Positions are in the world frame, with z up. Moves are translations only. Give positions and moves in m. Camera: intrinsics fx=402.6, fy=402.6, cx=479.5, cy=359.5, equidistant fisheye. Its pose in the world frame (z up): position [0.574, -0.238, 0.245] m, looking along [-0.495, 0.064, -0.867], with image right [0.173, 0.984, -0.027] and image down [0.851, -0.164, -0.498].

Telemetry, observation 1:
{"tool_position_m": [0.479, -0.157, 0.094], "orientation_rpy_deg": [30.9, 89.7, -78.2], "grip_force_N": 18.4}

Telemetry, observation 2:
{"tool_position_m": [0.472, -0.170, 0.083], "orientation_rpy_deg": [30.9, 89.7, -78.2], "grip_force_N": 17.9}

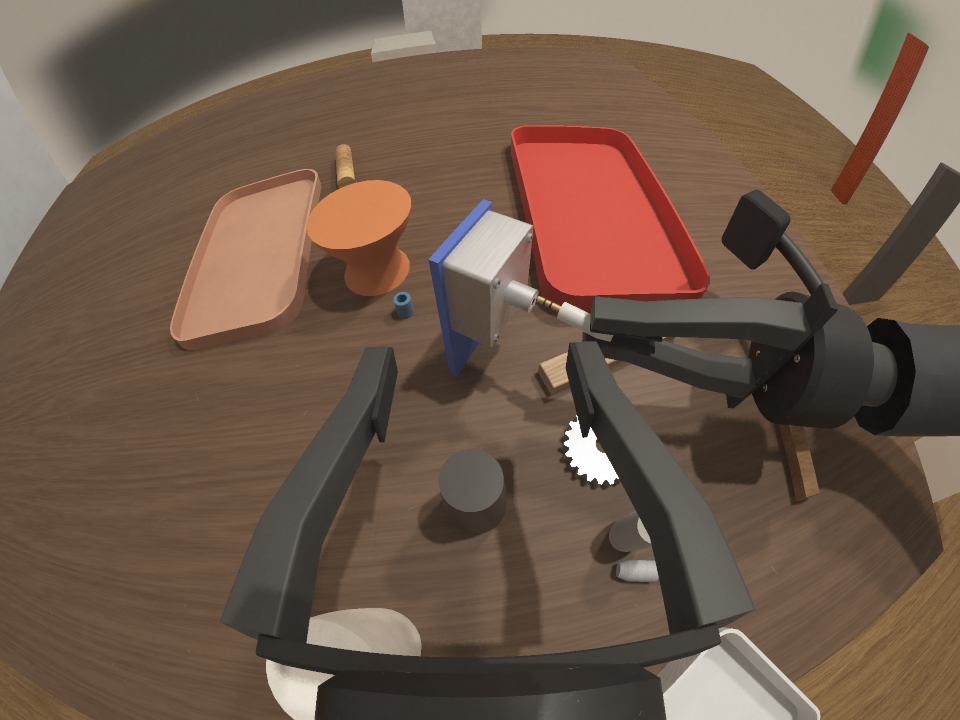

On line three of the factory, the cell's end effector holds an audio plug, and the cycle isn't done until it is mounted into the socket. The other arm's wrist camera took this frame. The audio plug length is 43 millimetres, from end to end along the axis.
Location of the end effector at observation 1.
[0.479, -0.157, 0.094]
